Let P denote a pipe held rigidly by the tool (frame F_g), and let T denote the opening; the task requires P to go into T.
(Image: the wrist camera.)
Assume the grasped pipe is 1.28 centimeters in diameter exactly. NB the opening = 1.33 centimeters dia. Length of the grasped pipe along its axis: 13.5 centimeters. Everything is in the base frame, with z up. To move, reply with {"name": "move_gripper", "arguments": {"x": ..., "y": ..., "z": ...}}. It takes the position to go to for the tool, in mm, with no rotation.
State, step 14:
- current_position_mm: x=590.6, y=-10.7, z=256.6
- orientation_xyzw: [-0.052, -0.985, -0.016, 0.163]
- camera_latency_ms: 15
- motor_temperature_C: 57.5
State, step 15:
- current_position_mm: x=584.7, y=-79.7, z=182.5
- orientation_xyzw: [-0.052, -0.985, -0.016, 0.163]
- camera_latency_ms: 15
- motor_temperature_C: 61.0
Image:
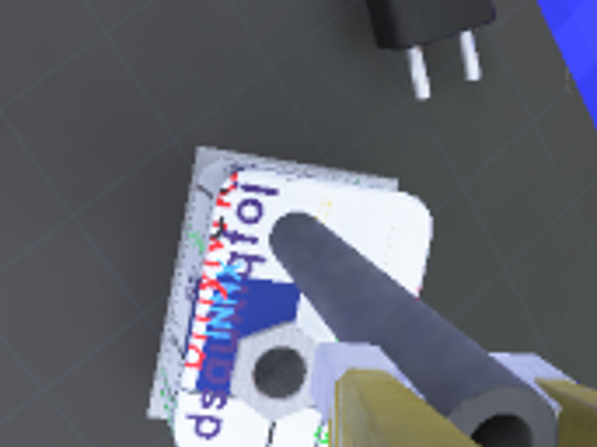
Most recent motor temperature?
61.0 C
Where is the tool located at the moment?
x=584.7, y=-79.7, z=182.5
